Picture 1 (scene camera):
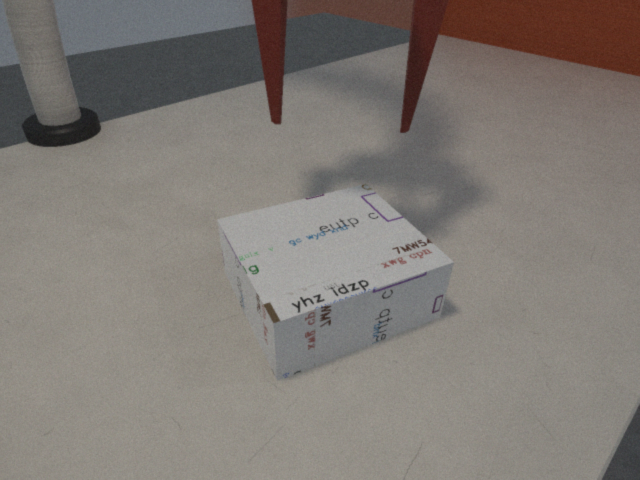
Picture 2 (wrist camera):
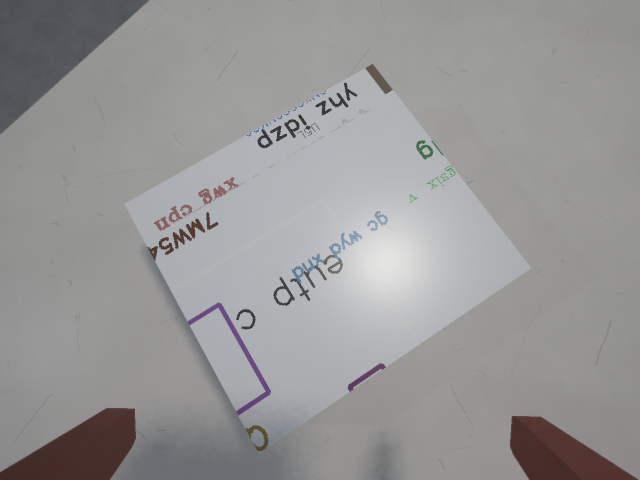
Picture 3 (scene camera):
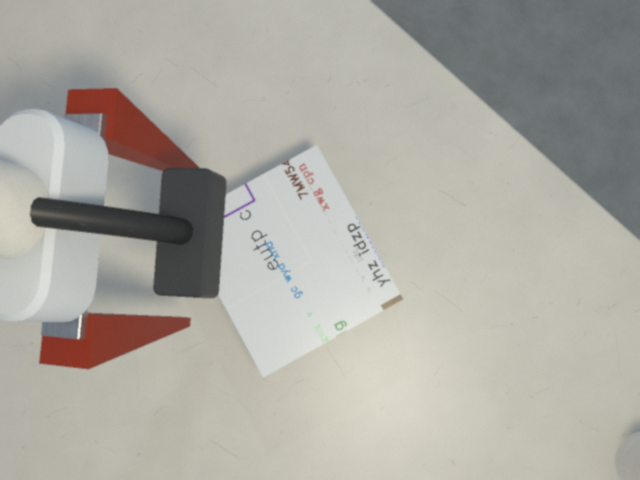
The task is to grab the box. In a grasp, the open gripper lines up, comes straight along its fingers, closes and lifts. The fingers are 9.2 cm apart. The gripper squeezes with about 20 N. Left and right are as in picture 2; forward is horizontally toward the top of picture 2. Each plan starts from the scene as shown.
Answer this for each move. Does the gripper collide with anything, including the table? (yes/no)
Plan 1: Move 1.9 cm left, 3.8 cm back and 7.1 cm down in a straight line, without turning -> no
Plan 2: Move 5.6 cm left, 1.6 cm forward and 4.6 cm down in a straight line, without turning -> no
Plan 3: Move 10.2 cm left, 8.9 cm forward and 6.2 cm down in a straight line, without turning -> yes
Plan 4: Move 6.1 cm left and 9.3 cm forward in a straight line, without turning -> no
